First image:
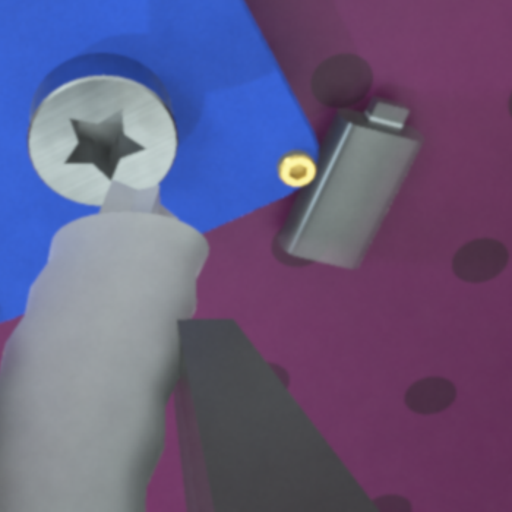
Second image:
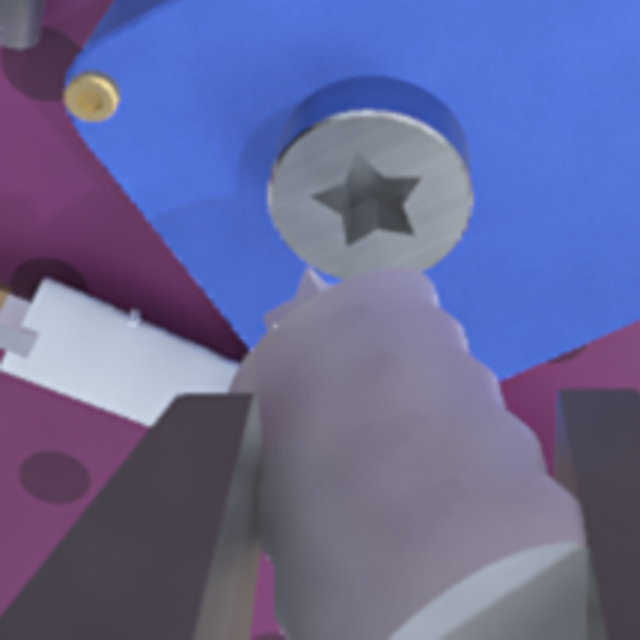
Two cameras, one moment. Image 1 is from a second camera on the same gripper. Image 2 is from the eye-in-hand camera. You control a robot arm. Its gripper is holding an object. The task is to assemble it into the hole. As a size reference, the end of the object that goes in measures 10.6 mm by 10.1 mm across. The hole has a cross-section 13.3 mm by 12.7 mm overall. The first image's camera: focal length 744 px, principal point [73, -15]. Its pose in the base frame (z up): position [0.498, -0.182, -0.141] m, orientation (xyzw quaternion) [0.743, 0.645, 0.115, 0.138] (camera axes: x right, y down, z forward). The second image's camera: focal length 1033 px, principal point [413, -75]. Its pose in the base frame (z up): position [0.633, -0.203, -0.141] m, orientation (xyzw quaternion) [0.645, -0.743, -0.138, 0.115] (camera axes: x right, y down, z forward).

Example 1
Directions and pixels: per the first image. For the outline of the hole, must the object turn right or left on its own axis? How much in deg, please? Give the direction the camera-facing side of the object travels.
3 deg left
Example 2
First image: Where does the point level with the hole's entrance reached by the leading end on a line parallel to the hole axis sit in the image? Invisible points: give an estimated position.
[132, 138]
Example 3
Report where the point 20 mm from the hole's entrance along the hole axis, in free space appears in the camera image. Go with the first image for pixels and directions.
[107, 228]
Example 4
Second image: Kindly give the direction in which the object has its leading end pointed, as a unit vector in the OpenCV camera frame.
[-0.31, -0.16, 0.94]
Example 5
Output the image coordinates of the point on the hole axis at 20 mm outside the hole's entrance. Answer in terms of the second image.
[360, 326]
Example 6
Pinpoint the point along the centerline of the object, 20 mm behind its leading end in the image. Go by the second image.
[370, 435]
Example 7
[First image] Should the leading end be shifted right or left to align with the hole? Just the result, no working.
Left
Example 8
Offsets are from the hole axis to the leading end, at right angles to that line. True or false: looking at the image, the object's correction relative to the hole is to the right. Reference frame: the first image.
False
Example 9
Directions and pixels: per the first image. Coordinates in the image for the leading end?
[140, 205]
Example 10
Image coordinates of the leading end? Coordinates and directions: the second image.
[316, 311]
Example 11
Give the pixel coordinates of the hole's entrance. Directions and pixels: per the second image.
[370, 202]
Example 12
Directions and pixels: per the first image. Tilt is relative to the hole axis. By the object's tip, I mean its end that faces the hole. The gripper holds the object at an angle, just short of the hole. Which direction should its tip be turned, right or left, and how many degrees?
Left, 20 degrees
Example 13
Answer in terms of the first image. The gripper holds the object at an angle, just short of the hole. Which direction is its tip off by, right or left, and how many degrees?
Right, 20 degrees
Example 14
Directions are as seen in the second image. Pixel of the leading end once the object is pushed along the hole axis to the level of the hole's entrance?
[330, 210]
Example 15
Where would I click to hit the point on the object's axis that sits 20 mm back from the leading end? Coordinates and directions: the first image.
[96, 335]
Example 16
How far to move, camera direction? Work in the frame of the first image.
0.7 mm away from the camera.
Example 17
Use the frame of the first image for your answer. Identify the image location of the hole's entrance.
[102, 144]
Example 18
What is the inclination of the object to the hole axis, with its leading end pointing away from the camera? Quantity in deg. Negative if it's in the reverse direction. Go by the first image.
-9
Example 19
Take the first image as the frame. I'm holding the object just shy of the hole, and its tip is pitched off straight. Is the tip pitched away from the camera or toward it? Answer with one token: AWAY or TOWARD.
TOWARD
